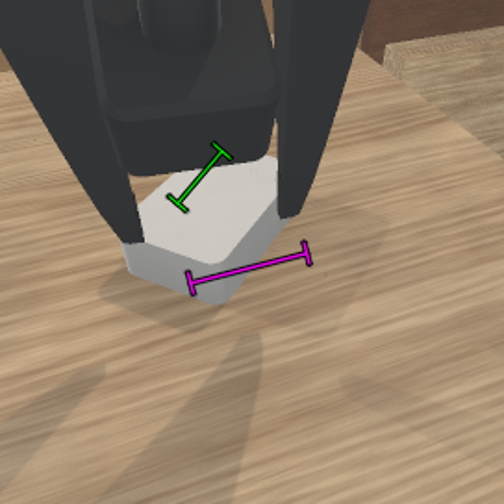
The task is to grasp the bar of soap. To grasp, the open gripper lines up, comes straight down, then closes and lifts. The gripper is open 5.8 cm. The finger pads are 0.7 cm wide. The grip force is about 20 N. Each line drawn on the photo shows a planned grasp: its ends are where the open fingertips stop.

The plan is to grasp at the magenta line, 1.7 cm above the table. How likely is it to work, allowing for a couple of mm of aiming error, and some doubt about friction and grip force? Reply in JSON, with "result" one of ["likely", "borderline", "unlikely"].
{"result": "unlikely"}
